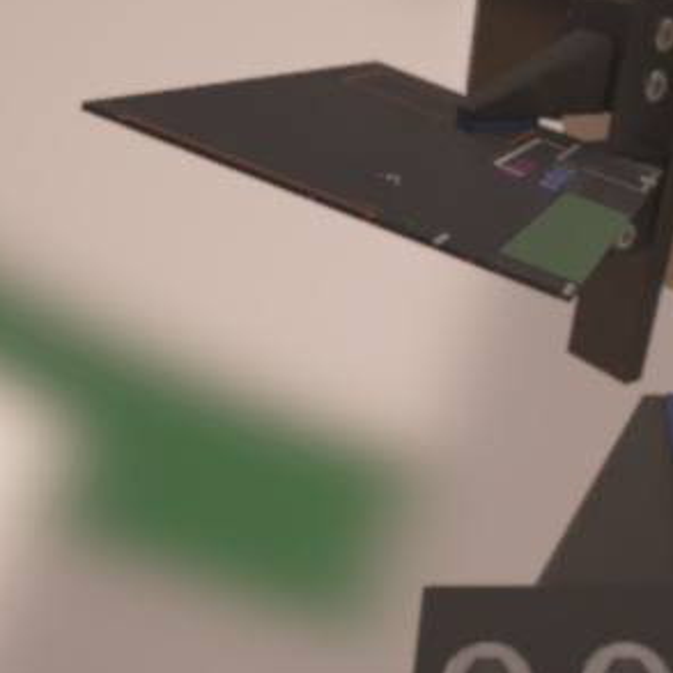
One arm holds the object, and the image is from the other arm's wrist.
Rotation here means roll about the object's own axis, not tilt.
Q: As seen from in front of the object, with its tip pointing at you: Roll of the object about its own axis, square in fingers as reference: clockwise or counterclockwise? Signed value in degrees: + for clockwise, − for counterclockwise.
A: 8.5
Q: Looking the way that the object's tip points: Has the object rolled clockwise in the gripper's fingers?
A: No
